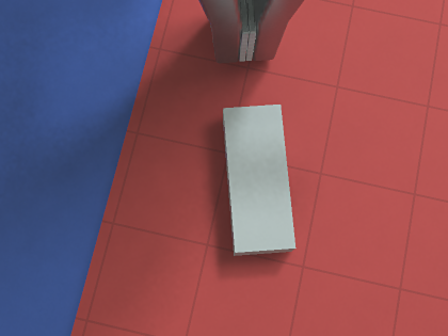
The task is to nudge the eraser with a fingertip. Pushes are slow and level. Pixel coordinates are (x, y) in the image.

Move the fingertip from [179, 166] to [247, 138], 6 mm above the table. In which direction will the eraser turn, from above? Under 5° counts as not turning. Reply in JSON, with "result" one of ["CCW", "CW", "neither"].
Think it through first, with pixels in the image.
In the image, it goes mostly right.
The center of mass is at [257, 179].
The push's line passes above the center of mass.
Pushing right, above the center of mass, turns it clockwise.
Answer: {"result": "CW"}
